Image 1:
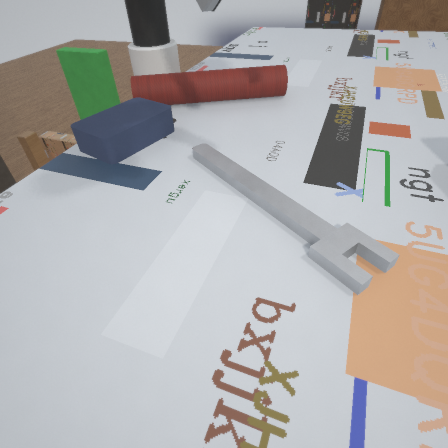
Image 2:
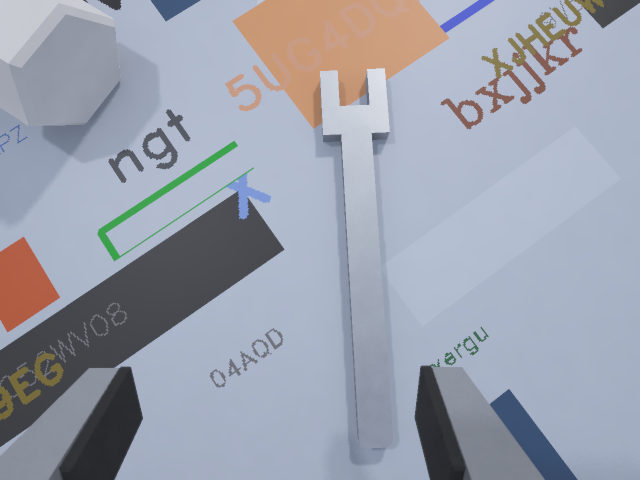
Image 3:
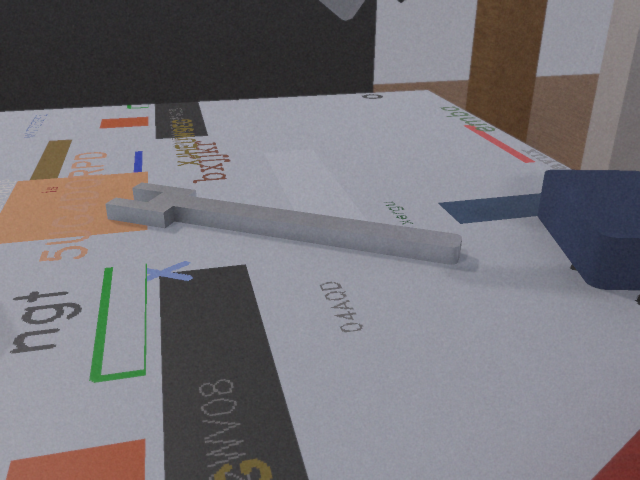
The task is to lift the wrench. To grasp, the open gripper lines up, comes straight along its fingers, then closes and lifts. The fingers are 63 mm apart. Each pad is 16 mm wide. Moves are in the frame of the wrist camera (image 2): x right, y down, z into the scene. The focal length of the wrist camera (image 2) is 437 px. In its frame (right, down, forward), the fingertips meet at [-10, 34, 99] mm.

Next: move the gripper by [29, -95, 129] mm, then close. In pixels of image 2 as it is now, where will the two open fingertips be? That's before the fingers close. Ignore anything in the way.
[295, 124] and [416, 123]

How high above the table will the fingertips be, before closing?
9 mm

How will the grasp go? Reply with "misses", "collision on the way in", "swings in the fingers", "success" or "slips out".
success

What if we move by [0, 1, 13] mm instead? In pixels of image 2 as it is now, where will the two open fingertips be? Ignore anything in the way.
[159, 379] and [405, 378]

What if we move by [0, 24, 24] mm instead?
[173, 448] and [398, 448]

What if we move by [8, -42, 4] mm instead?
[179, 206] and [448, 205]

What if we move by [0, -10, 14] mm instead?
[160, 334] and [404, 334]

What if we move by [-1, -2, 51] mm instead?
[196, 333] and [380, 332]

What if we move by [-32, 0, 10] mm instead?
[26, 377] and [279, 376]
